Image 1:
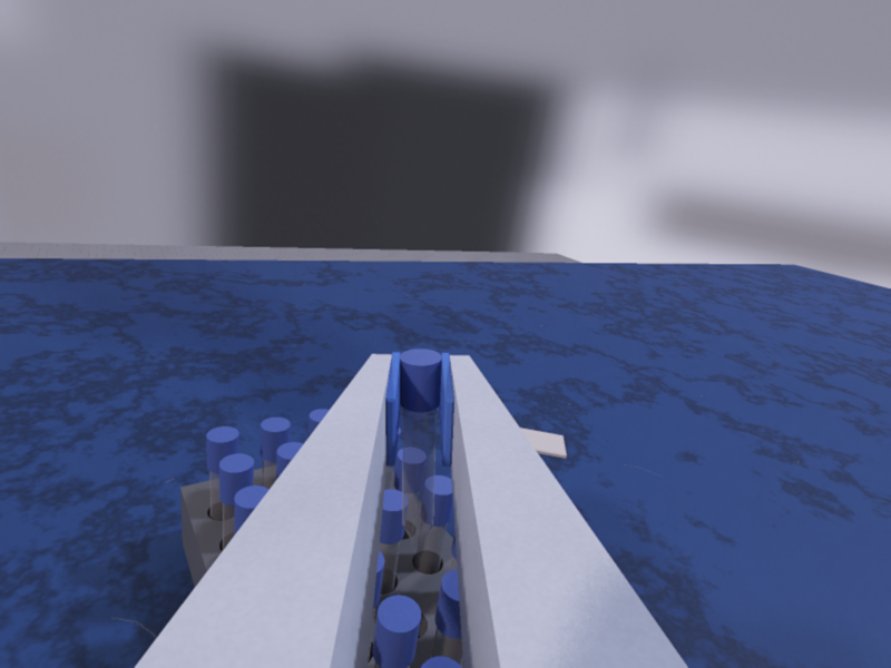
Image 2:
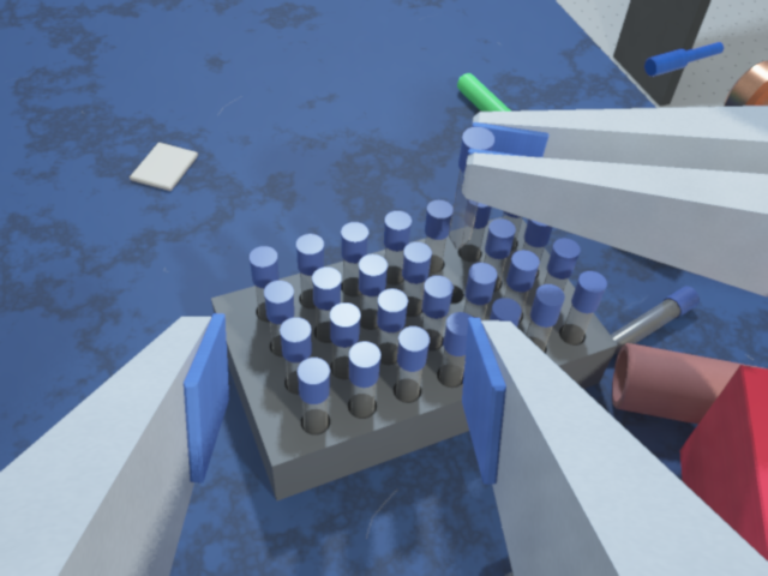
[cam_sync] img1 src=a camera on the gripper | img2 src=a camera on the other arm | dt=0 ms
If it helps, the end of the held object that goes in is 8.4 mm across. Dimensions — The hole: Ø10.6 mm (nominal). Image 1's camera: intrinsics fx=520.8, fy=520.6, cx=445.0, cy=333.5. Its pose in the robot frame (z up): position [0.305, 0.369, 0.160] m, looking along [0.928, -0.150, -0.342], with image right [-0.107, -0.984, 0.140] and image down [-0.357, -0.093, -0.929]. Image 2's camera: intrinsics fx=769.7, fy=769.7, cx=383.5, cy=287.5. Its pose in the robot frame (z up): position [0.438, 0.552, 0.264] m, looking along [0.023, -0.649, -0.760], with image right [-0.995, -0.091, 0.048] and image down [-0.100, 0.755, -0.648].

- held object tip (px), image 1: [417, 544]
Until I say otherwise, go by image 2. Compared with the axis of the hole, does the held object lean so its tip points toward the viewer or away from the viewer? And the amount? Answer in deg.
away, 6.2°
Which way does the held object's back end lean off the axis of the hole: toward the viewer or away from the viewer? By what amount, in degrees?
toward, 6.2°
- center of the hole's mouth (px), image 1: [409, 623]
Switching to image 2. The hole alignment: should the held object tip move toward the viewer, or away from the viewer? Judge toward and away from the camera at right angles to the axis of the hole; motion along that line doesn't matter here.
away
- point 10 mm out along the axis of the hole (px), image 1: [413, 598]
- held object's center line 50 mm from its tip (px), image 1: [420, 382]
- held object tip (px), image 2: [457, 247]
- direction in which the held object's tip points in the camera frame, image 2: [-0.04, 0.56, 0.83]
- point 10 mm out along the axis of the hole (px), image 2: [454, 278]
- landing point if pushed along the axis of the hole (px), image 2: [448, 296]
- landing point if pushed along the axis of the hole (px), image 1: [405, 621]
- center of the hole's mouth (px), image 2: [451, 294]
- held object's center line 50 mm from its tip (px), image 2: [475, 153]
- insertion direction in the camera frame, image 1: [-0.14, 0.93, 0.34]
